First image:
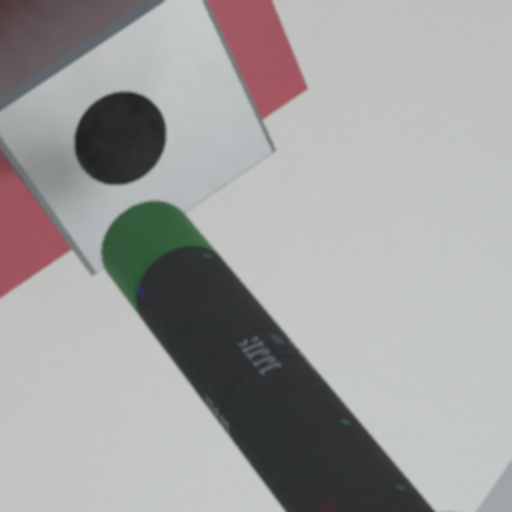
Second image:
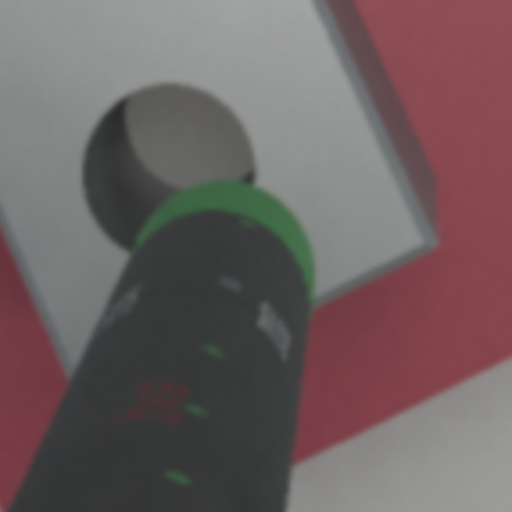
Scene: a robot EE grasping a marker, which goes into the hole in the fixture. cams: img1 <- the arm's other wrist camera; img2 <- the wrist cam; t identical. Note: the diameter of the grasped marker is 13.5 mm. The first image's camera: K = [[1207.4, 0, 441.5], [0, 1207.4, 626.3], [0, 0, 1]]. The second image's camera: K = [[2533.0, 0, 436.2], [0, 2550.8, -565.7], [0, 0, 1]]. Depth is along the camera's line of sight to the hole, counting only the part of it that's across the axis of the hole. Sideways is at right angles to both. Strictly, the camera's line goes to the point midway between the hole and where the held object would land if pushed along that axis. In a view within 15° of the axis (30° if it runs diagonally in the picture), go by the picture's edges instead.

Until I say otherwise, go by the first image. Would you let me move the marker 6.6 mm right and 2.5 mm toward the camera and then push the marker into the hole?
Yes. It's already straight, so go ahead.
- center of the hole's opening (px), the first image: (121, 139)
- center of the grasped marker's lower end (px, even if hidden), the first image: (144, 242)
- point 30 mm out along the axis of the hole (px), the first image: (214, 249)
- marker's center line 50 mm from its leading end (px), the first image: (323, 467)
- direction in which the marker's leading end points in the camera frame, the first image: [-0.54, -0.69, 0.49]
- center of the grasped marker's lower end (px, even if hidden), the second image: (223, 272)
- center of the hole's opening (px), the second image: (168, 172)
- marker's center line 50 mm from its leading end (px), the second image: (165, 471)
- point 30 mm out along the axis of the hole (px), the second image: (126, 250)
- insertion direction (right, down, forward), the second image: [-0.01, 0.11, 0.99]
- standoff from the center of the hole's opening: 16.9 mm
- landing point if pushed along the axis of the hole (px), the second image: (239, 226)
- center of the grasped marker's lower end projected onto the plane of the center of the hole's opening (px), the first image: (96, 181)
